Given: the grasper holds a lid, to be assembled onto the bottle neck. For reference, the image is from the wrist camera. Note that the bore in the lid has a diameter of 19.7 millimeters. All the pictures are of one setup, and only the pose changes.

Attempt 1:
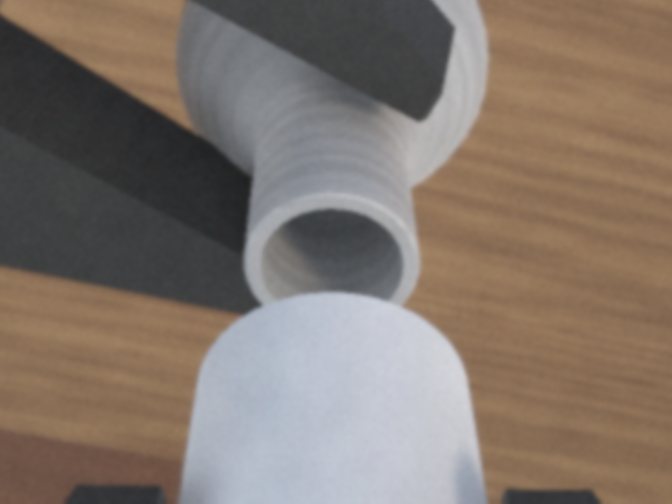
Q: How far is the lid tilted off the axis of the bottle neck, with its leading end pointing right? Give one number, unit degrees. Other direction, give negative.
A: 0

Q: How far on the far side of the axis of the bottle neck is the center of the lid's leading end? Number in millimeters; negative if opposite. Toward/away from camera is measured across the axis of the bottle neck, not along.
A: 0
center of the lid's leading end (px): [332, 395]
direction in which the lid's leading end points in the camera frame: [0.02, -0.42, 0.91]
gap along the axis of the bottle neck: 17 mm

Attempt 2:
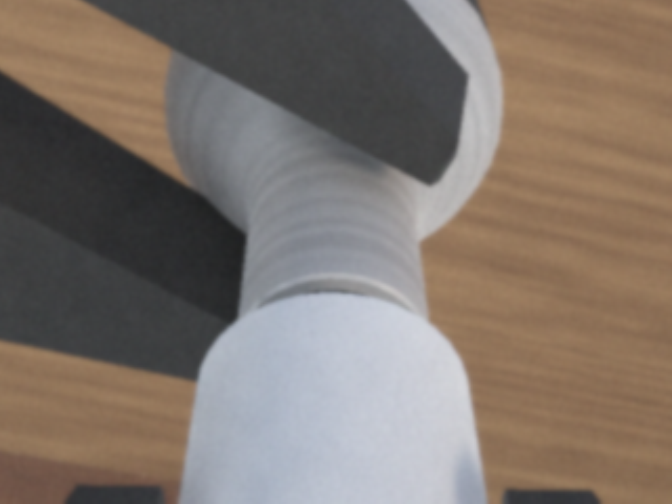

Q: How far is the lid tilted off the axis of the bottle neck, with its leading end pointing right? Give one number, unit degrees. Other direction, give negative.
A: 0

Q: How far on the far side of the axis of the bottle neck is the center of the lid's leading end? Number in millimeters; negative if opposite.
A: 0
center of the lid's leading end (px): [332, 396]
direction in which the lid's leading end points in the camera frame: [0.02, -0.42, 0.91]
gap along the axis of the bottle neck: 5 mm

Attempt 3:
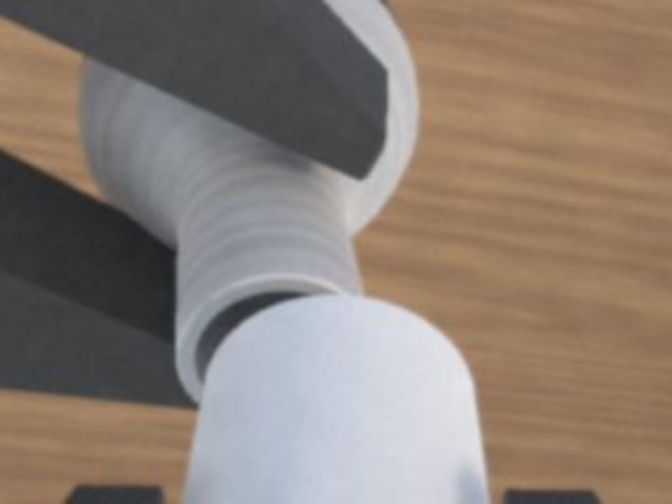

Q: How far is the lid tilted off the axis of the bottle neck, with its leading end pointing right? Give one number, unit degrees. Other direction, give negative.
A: 9

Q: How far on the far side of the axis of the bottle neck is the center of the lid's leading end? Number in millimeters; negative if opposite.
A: 2
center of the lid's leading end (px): [338, 400]
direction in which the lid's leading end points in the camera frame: [0.05, -0.39, 0.92]
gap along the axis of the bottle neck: 5 mm

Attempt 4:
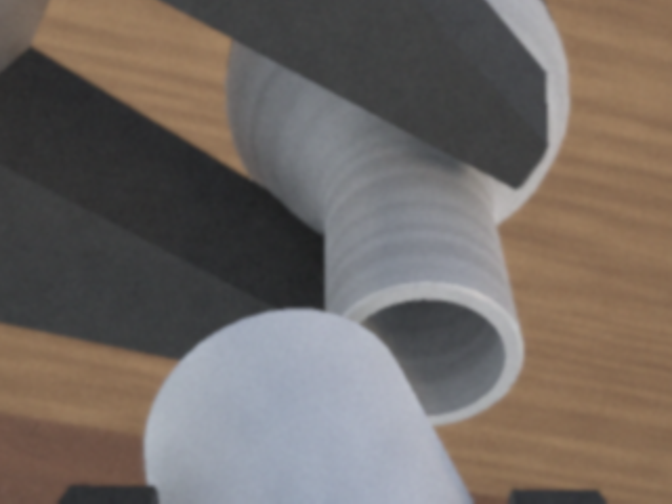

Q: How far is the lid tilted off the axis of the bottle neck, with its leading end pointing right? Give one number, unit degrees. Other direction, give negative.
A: -15

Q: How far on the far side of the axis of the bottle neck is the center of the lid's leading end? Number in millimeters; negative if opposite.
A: 2
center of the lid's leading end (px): [279, 429]
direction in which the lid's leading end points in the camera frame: [-0.23, -0.23, 0.95]
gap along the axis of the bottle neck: 5 mm

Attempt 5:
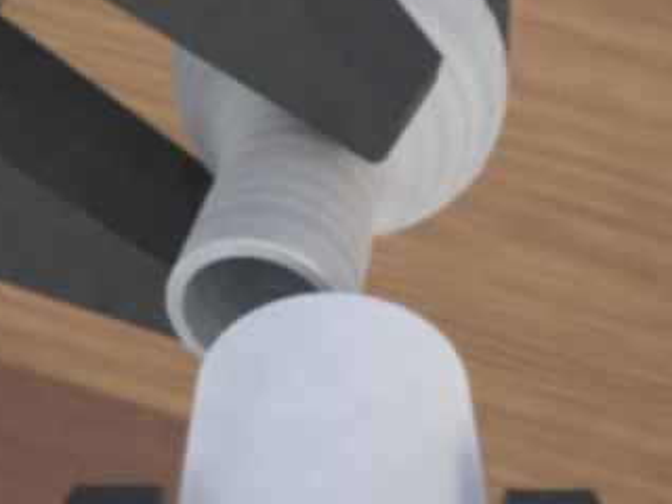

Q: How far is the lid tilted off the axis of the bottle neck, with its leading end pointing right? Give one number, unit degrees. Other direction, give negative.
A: -10
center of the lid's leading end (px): [332, 395]
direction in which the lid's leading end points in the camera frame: [0.02, -0.42, 0.91]
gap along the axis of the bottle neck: 7 mm

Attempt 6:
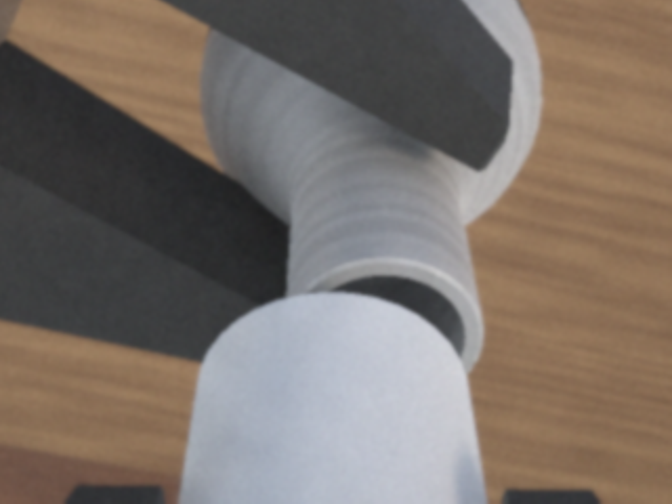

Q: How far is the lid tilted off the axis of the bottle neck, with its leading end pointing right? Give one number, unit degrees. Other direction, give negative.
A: 0

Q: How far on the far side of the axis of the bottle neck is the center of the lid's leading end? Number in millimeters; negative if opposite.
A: 2
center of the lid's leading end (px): [332, 395]
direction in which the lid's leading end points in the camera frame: [0.02, -0.42, 0.91]
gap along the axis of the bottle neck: 5 mm

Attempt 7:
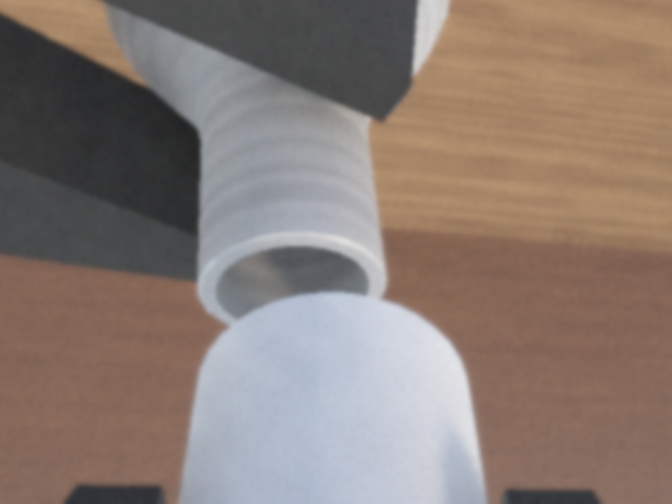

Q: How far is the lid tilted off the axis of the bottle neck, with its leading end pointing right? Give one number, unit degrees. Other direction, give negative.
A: 4

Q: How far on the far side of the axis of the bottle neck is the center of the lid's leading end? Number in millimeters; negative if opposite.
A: -1
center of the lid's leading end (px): [332, 395]
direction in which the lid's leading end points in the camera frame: [0.02, -0.42, 0.91]
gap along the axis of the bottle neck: 11 mm

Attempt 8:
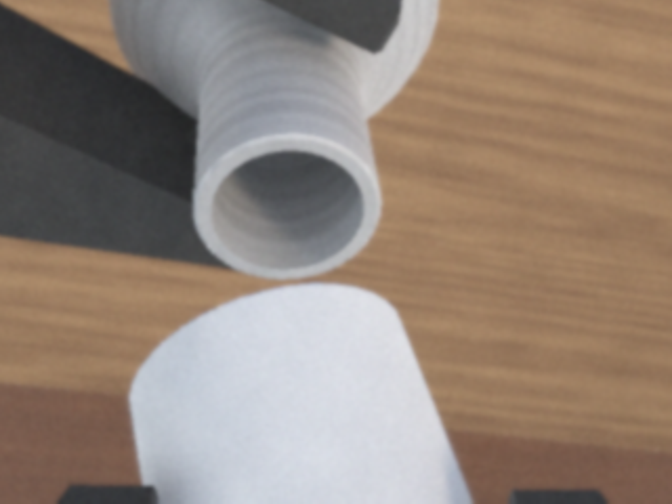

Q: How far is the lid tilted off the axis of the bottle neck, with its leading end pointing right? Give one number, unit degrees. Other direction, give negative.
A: -12

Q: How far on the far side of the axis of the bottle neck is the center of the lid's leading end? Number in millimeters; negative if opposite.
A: 4
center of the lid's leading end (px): [269, 367]
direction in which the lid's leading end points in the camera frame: [-0.27, -0.62, 0.73]
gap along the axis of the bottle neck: 15 mm
